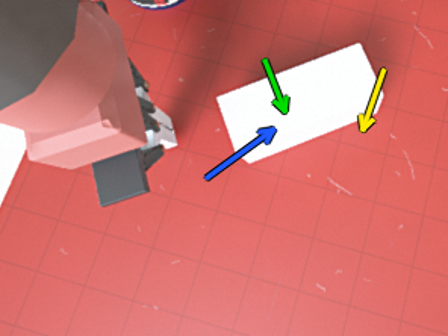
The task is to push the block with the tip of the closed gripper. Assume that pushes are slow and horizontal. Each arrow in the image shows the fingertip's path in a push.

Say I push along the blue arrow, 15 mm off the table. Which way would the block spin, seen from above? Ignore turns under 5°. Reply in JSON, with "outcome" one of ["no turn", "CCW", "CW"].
{"outcome": "no turn"}
